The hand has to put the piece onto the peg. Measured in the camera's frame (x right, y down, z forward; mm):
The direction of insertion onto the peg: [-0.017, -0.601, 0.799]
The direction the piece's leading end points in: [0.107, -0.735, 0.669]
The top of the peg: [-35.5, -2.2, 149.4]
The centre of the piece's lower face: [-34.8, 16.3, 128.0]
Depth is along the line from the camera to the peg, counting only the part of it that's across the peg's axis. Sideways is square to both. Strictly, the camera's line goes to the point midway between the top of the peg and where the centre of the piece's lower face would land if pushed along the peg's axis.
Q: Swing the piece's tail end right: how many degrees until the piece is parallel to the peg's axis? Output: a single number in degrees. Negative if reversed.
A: 3

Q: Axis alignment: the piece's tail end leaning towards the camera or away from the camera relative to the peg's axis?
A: Away

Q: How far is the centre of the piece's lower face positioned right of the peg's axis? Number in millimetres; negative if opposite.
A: 1

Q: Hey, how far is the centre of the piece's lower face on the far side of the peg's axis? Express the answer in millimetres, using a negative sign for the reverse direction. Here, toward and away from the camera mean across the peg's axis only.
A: 2
